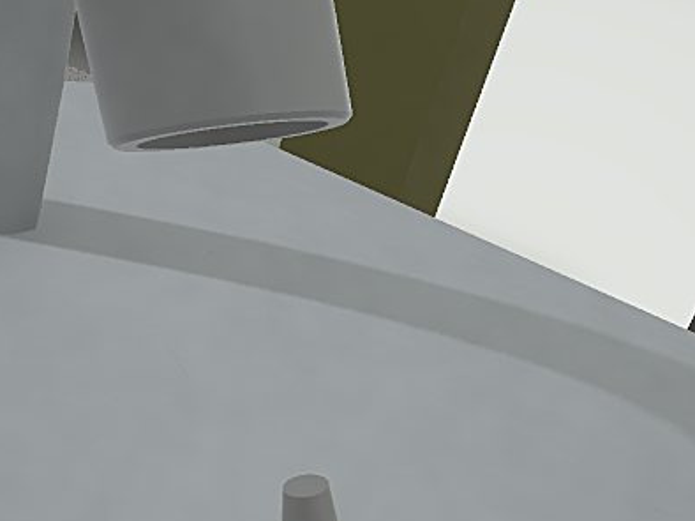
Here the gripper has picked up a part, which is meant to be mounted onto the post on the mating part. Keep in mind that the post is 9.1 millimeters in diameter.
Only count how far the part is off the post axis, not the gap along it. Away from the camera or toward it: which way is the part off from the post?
away
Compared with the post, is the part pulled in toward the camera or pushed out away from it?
Pushed out
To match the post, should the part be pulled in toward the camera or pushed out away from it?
Pulled in
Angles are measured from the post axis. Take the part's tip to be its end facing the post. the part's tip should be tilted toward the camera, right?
no
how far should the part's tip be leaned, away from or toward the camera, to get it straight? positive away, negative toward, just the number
+11.6°
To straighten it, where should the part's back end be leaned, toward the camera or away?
It should be leaned toward the camera.
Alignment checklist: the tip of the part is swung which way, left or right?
right
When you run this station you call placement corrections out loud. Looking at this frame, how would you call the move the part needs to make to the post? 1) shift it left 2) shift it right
2
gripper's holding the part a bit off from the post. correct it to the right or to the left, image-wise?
to the right
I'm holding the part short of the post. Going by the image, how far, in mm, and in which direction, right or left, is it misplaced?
1.9 mm, left
